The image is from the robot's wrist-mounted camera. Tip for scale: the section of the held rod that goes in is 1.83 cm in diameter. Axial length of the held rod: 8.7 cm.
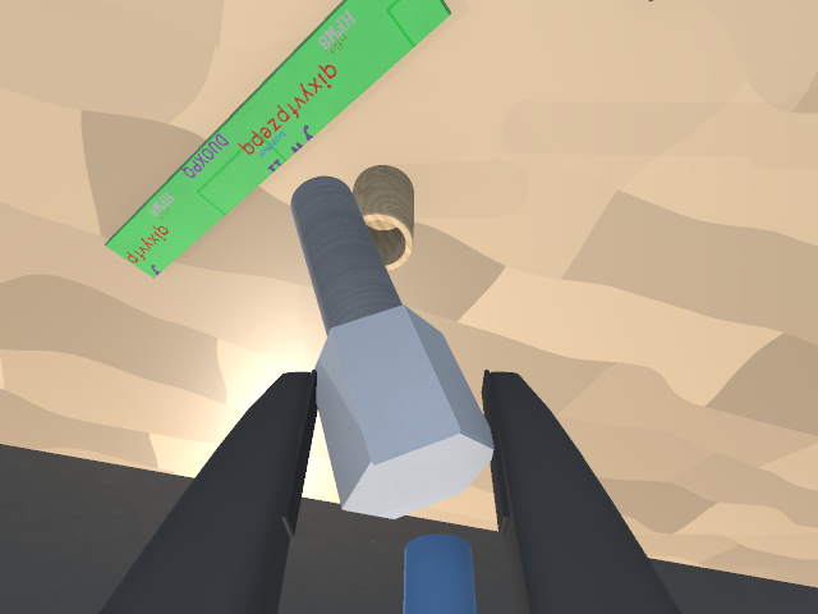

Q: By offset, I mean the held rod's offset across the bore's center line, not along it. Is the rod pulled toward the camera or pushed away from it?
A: pulled

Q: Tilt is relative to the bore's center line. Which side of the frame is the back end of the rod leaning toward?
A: Right

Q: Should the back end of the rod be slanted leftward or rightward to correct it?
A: It should be slanted leftward.

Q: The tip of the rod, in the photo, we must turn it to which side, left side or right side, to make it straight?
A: right

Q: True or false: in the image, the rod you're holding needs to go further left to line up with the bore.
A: False

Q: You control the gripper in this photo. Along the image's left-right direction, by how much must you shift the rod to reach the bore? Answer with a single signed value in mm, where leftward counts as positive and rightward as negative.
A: -19.3 mm
